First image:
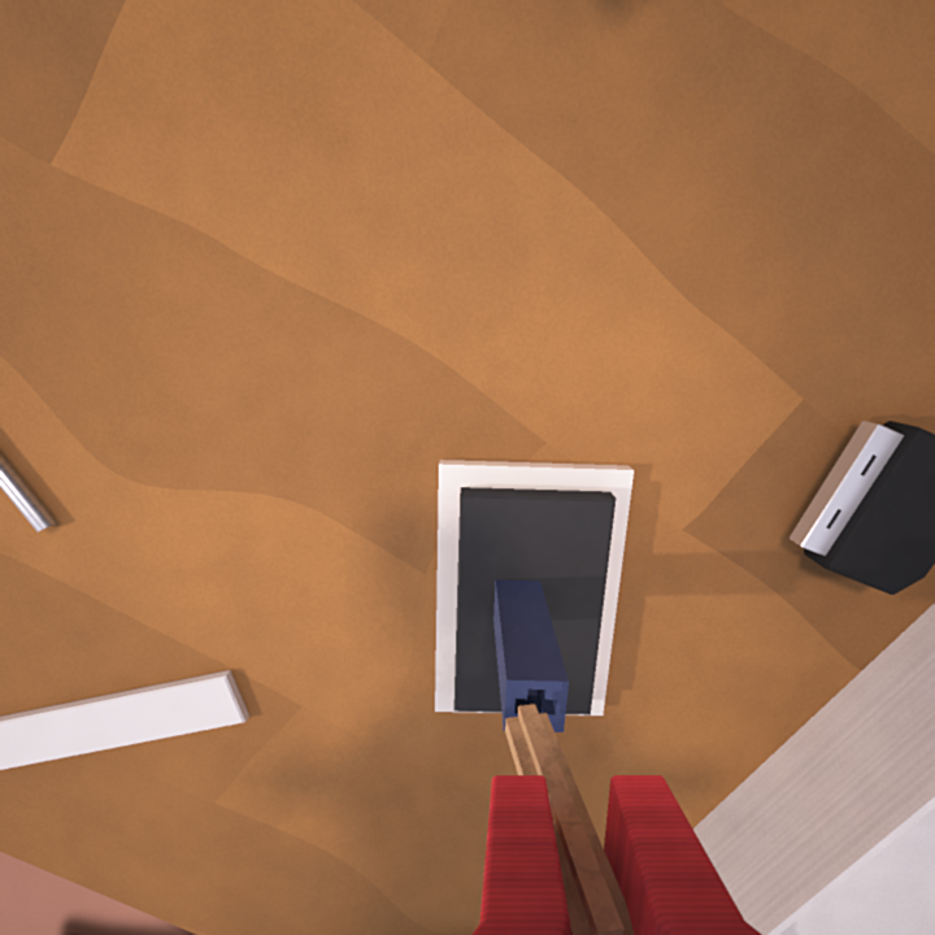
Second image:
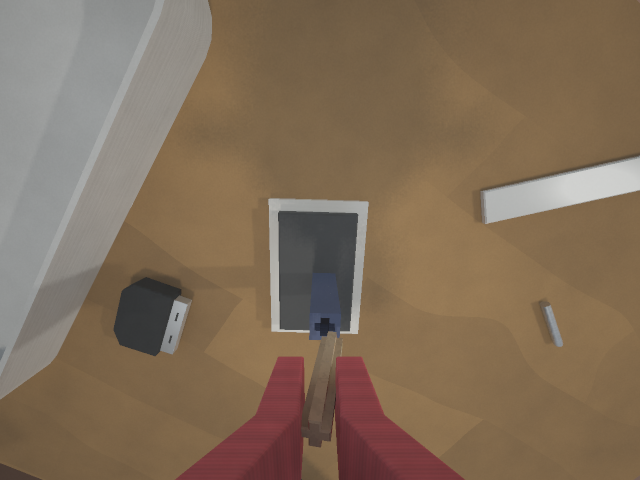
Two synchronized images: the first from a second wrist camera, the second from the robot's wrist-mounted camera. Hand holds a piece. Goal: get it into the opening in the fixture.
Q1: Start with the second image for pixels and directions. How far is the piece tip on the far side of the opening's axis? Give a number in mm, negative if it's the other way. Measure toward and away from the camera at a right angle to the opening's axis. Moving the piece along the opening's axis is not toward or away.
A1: +1.8
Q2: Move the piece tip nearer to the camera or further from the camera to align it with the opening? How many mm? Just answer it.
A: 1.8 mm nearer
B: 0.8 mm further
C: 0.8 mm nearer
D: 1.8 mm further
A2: A
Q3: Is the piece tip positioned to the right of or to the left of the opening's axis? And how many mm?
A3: Right, 2.5 mm
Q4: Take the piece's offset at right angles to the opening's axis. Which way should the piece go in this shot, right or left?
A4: It should go left.
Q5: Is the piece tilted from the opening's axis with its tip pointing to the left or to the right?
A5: Right
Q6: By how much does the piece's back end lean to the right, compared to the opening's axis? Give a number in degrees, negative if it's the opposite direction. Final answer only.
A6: -9
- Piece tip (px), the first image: [525, 720]
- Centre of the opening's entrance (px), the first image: [535, 706]
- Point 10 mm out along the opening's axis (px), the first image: [543, 750]
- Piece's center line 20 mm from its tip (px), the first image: [564, 831]
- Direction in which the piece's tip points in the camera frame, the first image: [-0.16, -0.29, 0.94]
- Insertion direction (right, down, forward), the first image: [0.00, -0.27, 0.96]
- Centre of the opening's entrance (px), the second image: [324, 327]
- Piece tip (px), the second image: [332, 340]
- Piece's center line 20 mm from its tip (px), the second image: [323, 384]
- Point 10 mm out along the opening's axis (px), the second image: [325, 344]
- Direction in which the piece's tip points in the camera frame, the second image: [0.16, -0.25, 0.96]
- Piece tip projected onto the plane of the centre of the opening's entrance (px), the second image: [331, 331]
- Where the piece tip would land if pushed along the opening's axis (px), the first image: [522, 699]
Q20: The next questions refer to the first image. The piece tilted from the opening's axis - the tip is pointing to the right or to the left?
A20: Left
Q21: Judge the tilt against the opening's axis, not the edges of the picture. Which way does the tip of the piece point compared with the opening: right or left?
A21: Left
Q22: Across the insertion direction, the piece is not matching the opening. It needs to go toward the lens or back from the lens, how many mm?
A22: Back from the lens, 2.1 mm.
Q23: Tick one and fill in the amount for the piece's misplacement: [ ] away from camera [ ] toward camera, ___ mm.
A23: Toward camera, 2.1 mm
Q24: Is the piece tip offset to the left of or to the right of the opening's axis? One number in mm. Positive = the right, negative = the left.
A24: -2.2
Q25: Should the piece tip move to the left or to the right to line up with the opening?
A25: Right
